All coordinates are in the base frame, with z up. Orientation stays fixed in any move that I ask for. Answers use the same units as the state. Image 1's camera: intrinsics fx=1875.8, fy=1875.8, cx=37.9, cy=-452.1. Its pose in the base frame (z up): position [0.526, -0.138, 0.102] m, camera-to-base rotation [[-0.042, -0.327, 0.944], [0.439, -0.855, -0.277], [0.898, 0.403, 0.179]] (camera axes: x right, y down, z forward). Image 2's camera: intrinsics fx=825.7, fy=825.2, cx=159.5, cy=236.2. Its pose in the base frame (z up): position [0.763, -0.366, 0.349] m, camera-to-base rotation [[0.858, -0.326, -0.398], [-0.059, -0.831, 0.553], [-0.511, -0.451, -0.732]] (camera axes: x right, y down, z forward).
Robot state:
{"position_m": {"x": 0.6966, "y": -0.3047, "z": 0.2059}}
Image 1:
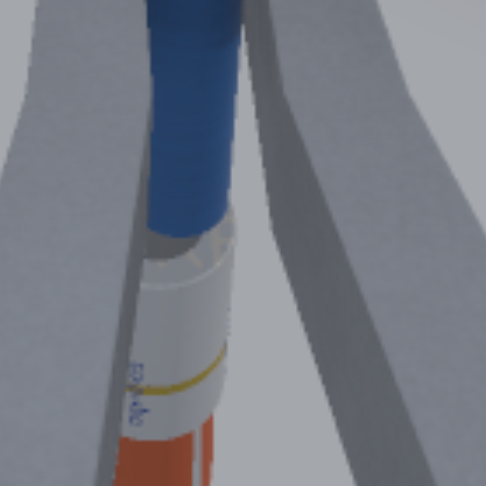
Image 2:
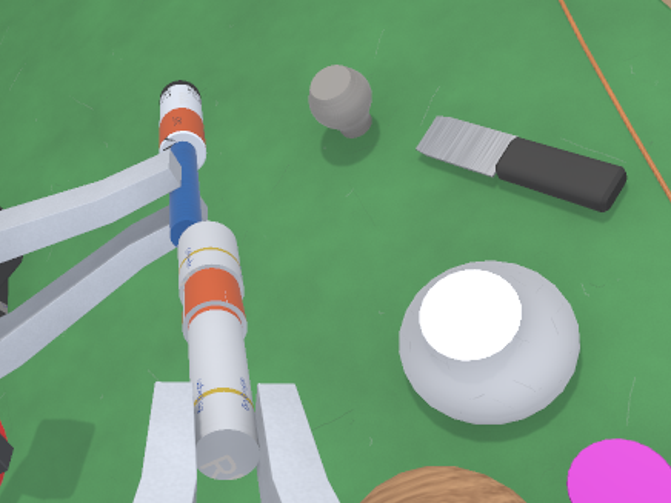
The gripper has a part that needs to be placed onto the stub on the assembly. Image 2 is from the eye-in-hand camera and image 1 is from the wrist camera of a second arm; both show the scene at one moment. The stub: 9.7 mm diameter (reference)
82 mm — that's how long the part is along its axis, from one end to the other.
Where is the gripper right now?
{"x": 0.6966, "y": -0.3047, "z": 0.2059}
